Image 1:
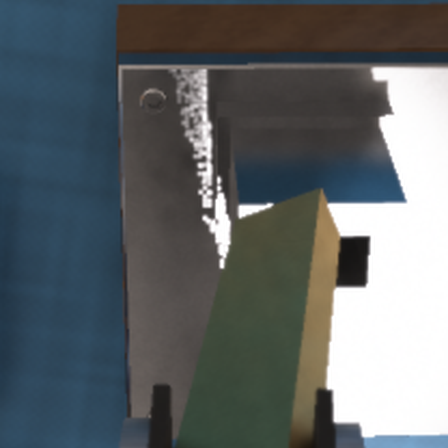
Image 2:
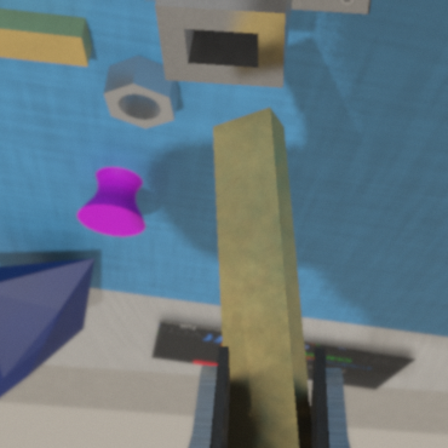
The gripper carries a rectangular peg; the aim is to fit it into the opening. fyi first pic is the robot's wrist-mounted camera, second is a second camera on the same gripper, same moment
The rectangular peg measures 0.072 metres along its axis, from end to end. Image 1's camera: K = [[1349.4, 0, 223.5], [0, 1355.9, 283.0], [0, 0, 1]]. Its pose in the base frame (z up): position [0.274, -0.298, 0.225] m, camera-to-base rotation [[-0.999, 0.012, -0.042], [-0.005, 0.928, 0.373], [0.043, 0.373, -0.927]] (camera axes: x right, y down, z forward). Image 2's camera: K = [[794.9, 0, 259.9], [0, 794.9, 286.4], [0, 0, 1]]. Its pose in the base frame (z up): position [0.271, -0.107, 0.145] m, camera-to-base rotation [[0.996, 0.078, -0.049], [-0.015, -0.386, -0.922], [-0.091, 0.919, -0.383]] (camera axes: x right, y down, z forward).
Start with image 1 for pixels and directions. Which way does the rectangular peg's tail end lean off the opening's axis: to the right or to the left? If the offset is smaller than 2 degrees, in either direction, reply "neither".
left
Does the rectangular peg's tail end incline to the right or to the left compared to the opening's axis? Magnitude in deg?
left, 8 degrees
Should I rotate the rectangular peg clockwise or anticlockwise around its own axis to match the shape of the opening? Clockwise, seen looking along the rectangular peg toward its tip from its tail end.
clockwise
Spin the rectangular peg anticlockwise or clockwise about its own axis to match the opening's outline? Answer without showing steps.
clockwise
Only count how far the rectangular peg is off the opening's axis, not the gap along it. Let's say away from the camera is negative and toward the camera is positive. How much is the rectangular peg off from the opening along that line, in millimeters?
+11.8 mm
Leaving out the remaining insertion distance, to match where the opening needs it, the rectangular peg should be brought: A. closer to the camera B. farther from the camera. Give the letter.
B
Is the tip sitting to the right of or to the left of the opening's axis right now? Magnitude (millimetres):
left, 3.5 mm
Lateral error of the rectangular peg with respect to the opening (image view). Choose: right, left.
Left
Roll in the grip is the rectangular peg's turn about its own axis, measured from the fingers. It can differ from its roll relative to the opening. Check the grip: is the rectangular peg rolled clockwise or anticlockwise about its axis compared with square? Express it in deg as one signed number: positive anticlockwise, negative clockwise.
24
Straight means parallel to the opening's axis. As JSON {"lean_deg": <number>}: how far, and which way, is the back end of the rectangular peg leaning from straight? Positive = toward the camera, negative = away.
{"lean_deg": 6}
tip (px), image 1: x=287, y=225
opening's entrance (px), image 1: x=320, y=262
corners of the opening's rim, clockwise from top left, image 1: x=273, y=236, x=371, y=235, x=367, y=287, x=271, y=288
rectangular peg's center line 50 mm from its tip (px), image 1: x=253, y=423
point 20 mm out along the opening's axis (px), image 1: x=337, y=337
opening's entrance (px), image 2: x=222, y=48
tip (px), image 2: x=248, y=126
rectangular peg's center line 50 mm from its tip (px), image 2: x=265, y=365
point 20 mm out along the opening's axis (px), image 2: x=208, y=127
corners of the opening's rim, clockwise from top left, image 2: x=183, y=28, x=258, y=33, x=258, y=67, x=187, y=63
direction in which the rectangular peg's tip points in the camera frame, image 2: [-0.06, -0.89, 0.45]
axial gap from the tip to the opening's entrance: 9.3 mm
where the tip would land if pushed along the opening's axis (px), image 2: x=253, y=91
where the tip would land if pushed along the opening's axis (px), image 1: x=282, y=194
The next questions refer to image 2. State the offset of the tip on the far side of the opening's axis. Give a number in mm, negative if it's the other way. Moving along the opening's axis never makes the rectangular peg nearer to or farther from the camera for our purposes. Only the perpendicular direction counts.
9.9
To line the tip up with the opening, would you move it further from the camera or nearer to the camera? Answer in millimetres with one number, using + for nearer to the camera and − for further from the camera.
9.9
